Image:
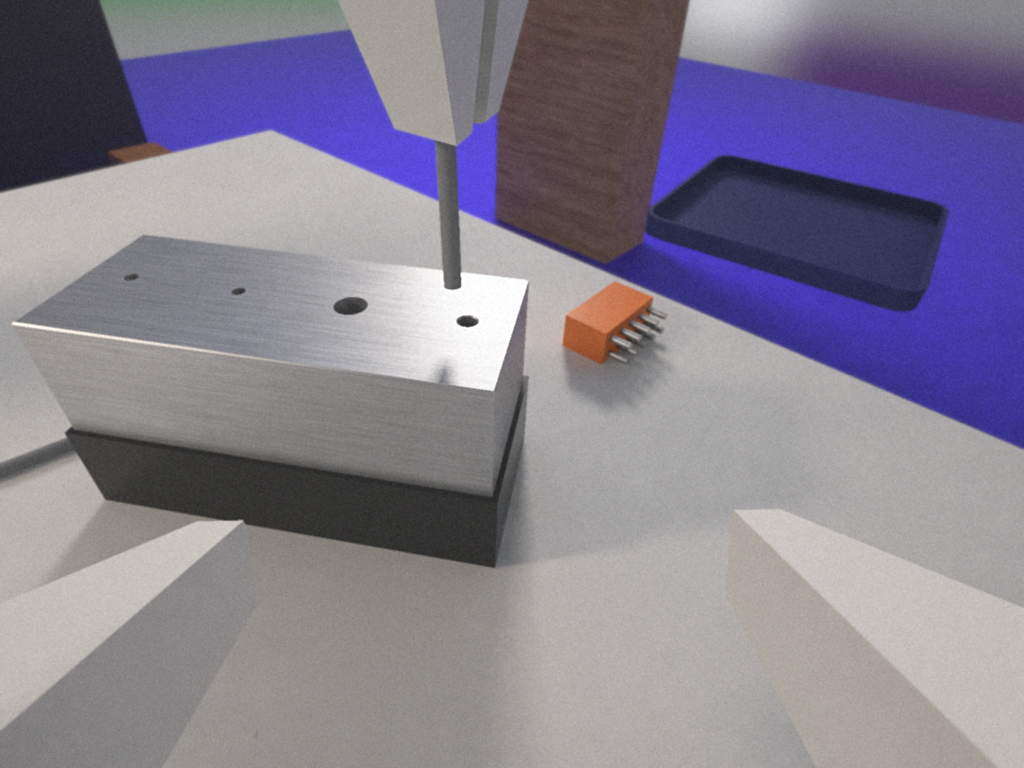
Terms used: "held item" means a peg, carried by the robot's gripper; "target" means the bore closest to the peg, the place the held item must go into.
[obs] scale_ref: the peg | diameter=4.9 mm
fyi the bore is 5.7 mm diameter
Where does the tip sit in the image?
(452, 286)
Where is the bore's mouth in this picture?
(467, 321)
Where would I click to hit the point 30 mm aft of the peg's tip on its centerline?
(447, 169)
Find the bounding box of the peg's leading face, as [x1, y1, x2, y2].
[443, 283, 462, 290]
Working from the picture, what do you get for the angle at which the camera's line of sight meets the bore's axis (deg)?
56.3°
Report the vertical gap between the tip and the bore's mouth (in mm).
10.7 mm
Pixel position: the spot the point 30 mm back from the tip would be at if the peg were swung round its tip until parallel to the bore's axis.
(449, 174)
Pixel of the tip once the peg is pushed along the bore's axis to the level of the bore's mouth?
(453, 320)
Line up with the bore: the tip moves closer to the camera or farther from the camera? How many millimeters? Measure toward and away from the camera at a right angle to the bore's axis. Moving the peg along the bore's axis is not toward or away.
Closer, 0.3 mm
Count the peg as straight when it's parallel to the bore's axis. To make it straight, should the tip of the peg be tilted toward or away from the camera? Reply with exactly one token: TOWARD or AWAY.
AWAY
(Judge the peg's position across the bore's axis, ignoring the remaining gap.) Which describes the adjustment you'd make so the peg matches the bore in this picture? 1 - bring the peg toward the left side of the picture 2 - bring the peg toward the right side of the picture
2
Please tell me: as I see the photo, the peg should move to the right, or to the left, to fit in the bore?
To the right
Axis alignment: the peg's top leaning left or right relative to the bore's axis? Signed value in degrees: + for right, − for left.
-1.2
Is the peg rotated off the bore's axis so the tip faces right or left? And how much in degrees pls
Right, 1.2°
